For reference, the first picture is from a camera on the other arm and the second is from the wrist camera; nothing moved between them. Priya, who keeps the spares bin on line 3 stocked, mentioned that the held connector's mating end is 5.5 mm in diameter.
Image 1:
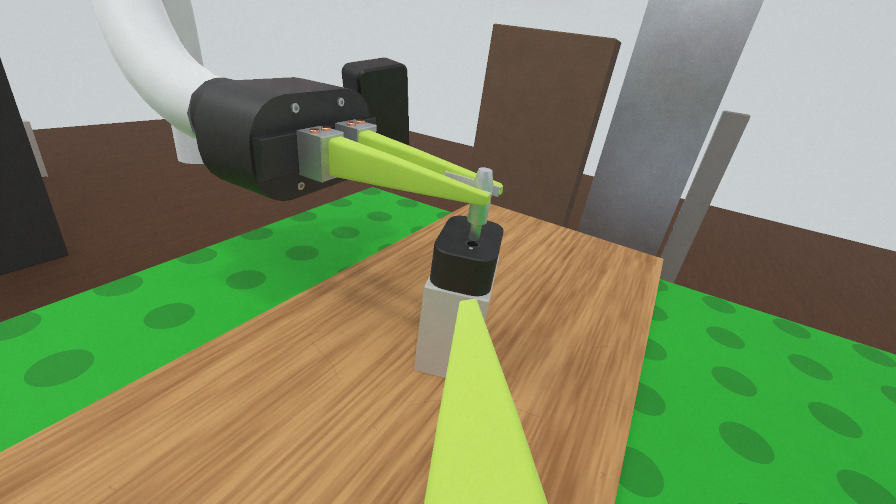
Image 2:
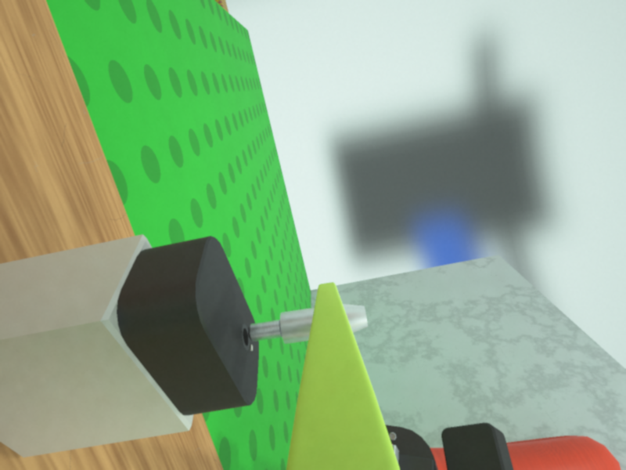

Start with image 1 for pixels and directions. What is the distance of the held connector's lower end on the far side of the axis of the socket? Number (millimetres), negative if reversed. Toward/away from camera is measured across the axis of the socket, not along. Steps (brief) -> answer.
Image 1: tip at x=473, y=240, socket at x=472, y=244
Image 2: tip at x=249, y=332, socket at x=245, y=337
Let g be the gap along the axis, d the offset away from image 1's camera, and s the offset to the right in image 1
s ≈ 0.3 mm
In image 1 it looks 2.2 mm out along the axis: 0.9 g + 0.43 d = 2.2
In image 2 it looks 1.4 mm out along the axis: 0.96 g - 0.22 d + 0.16 s = 1.4
Solving: g = 1.7 mm, d = 1.5 mm
Answer: 1.5
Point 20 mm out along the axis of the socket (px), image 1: x=479, y=207
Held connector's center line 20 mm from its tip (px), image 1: x=479, y=204
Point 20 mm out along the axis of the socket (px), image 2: x=306, y=326
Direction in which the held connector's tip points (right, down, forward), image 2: [-0.99, 0.16, 0.07]
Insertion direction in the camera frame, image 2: [-0.98, 0.19, 0.08]
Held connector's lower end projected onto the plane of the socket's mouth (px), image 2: x=244, y=333
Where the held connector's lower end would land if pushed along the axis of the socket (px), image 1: x=473, y=243
